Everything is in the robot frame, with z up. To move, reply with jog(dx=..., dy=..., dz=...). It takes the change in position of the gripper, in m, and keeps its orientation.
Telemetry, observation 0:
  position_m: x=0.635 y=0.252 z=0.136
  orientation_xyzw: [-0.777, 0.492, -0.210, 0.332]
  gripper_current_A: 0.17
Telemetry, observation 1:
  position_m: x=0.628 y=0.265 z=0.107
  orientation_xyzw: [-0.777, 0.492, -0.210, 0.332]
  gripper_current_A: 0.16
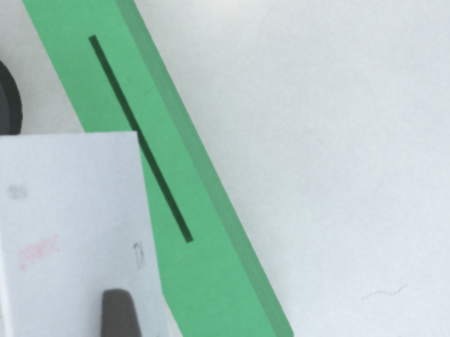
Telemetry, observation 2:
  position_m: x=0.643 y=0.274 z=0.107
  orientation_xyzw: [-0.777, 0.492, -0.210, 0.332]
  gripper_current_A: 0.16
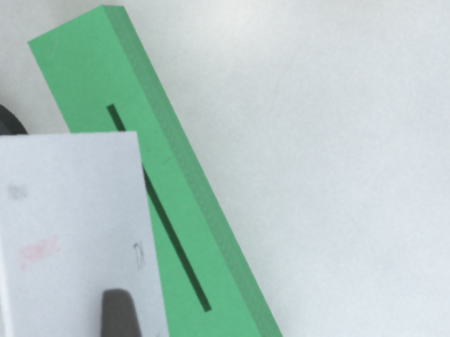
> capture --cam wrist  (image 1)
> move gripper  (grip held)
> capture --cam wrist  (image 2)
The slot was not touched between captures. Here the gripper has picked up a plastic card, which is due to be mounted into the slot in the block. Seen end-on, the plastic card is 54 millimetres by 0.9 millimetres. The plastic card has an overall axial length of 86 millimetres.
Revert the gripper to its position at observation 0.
jog(dx=-0.008, dy=-0.022, dz=0.029)
